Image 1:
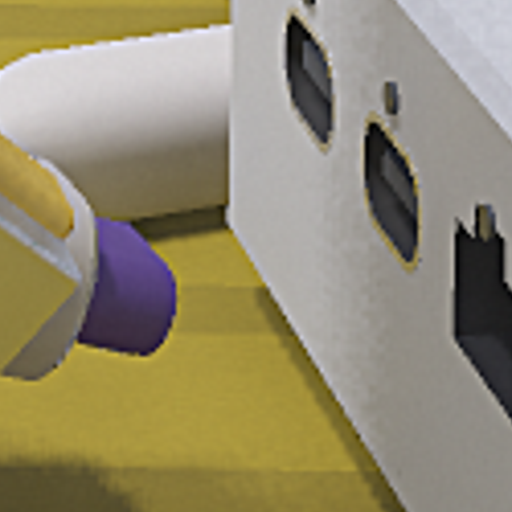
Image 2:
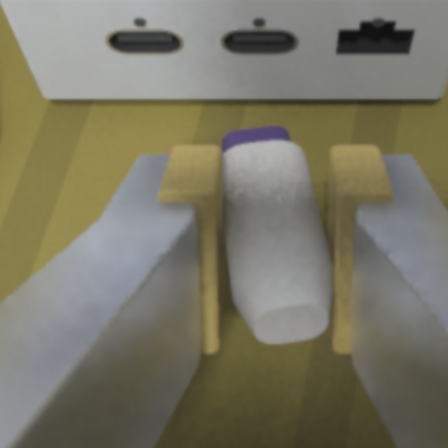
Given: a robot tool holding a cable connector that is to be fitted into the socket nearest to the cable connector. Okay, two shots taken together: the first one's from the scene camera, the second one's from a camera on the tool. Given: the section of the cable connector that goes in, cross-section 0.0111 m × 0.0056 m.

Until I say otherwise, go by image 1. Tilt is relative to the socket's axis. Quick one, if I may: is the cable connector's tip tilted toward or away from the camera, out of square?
Away
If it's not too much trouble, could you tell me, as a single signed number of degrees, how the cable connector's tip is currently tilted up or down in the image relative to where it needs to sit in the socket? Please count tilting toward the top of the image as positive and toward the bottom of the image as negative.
-14°
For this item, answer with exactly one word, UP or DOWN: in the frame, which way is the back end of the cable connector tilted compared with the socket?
UP
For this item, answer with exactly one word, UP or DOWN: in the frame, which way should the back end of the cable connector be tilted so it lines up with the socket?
DOWN
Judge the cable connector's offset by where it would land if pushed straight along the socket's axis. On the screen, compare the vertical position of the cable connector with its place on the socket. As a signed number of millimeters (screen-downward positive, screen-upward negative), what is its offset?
+4.8 mm
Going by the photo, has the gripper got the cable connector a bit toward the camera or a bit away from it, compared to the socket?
A bit away from the camera, 2.8 mm.
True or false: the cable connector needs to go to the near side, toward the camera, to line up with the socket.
True
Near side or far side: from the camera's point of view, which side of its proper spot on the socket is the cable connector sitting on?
Far side
